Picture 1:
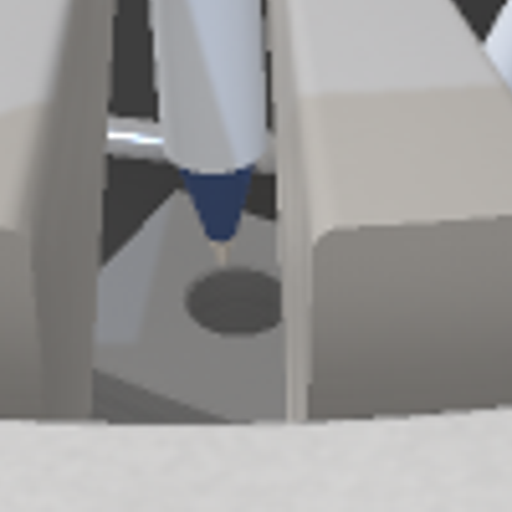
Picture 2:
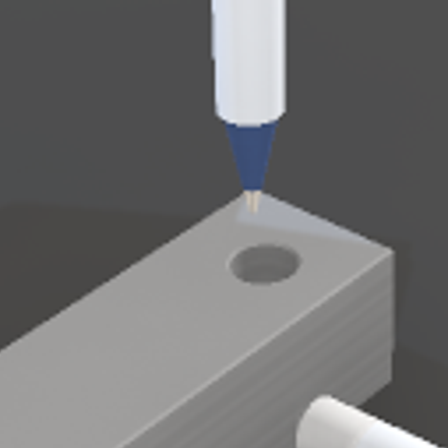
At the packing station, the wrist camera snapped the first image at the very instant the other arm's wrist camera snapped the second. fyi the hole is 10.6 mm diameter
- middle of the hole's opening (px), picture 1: (239, 299)
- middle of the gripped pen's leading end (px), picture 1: (223, 260)
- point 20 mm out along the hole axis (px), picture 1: (238, 170)
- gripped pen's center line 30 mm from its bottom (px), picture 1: (208, 45)
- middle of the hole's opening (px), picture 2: (263, 262)
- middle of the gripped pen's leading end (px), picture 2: (253, 211)
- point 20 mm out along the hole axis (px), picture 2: (259, 150)
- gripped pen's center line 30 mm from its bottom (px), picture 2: (248, 29)
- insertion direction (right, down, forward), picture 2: [0.06, 0.77, 0.64]
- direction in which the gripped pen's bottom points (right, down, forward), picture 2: [0.05, 0.79, 0.62]
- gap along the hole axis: 0.81 cm
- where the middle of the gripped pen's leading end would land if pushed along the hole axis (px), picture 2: (255, 255)
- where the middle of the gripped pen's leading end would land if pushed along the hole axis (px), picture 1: (223, 310)
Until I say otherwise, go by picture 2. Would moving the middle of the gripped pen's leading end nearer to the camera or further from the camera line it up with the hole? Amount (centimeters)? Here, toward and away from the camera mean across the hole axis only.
nearer, 0.20 cm
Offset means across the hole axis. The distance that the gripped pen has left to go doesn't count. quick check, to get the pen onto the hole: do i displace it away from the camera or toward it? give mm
toward the camera, 2.0 mm
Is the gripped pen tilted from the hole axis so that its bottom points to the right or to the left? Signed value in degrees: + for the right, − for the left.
-1.0
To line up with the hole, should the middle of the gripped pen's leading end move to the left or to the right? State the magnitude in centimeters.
right, 0.13 cm
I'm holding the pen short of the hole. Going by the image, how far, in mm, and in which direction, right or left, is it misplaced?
1.3 mm, left
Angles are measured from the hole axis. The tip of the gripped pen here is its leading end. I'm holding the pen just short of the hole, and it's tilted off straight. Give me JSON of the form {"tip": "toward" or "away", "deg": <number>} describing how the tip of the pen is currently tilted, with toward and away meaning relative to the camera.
{"tip": "toward", "deg": 1.8}
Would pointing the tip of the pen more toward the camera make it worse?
Yes
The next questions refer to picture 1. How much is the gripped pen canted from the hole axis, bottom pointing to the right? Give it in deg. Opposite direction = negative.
2.0
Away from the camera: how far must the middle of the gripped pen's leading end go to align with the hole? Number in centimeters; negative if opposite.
0.17
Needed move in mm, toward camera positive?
-1.7 mm
